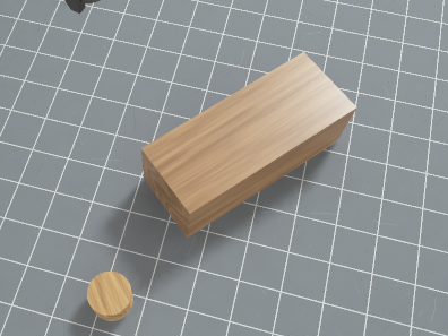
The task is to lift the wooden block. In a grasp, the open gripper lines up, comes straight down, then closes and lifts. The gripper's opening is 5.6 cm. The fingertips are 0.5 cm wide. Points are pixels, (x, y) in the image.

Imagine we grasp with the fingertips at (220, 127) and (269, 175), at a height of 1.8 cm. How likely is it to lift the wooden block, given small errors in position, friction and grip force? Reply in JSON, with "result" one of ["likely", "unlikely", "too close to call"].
{"result": "unlikely"}
